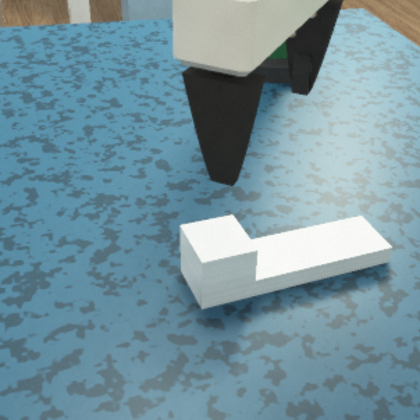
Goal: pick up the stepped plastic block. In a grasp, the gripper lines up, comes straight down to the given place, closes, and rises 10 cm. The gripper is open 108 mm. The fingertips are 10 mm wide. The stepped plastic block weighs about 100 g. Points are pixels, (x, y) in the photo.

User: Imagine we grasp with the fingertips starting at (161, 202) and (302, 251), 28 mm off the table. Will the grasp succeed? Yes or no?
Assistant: No
